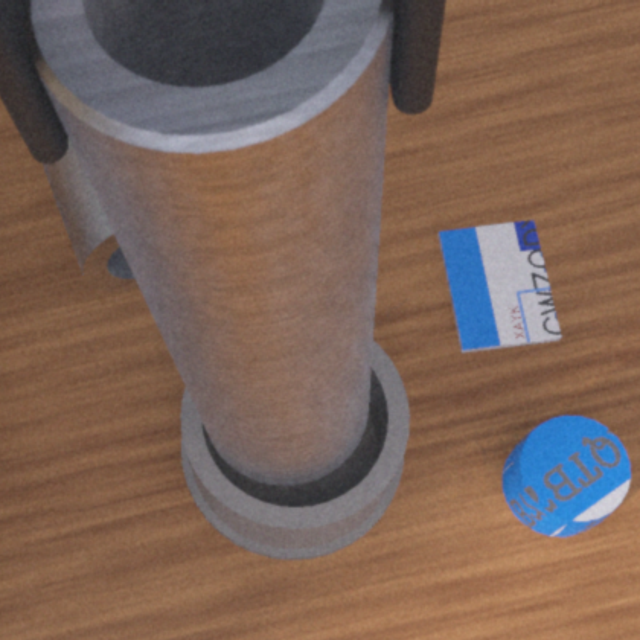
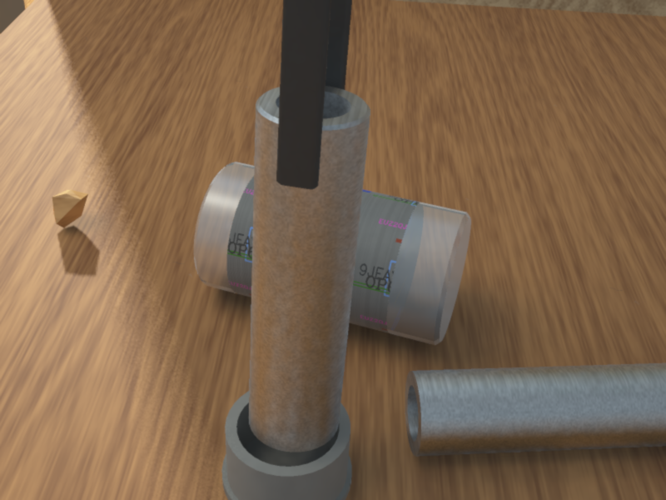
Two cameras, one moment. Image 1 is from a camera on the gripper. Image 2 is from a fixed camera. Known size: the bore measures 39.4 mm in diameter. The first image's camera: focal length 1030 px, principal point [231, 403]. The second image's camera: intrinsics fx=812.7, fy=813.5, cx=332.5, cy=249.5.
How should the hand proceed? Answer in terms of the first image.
Tilt the grasped tube's top 4° right, pivoting on its leading end. Move the grasped tube 2.0 mm right. Then push it straight in.
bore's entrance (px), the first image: [294, 415]
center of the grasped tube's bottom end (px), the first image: [285, 404]
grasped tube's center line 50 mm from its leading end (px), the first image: [267, 312]
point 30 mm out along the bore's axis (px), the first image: [298, 368]
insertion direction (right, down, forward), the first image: [0.04, 0.30, 0.95]
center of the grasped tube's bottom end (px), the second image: [293, 418]
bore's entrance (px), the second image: [288, 425]
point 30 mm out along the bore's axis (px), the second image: [289, 368]
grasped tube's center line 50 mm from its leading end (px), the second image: [300, 313]
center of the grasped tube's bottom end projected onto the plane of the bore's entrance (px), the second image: [293, 422]
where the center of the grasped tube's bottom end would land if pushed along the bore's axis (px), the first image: [285, 408]
